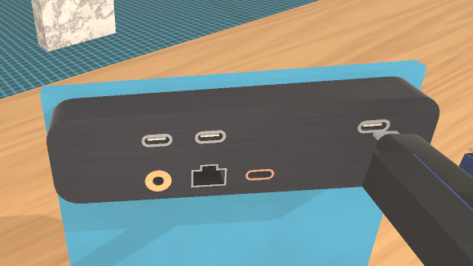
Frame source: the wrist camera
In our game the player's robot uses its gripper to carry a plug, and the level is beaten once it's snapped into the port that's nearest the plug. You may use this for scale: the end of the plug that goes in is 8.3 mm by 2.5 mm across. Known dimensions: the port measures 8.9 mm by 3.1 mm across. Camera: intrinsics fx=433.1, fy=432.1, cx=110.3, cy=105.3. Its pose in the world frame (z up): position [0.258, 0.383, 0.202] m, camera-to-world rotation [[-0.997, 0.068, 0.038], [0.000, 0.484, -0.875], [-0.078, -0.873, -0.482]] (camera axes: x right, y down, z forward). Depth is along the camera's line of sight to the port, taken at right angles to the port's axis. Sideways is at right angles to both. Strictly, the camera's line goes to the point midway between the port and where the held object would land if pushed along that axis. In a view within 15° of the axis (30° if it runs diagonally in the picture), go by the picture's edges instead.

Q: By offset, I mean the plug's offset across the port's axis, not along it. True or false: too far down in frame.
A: False
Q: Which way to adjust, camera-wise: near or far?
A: Far.
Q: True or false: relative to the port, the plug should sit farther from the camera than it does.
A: True
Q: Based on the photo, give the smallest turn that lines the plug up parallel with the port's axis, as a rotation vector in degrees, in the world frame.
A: [-4, 0, 1]
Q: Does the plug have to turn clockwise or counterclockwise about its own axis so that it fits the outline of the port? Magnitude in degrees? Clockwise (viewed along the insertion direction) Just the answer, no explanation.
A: Counterclockwise, 4°
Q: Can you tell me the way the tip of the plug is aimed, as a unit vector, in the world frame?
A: [-0.01, -1.00, -0.07]
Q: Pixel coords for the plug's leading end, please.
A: [385, 133]
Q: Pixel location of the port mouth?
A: [373, 126]
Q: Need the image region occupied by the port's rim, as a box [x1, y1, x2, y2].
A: [360, 122, 386, 130]
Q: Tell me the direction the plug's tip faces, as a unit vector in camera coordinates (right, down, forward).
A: [0.02, -0.42, 0.91]
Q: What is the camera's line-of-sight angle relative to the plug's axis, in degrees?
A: 41°
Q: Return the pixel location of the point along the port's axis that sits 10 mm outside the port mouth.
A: [389, 142]
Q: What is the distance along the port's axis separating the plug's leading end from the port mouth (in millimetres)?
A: 6.8 mm
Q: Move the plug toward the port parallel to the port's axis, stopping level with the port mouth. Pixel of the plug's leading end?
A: [374, 123]
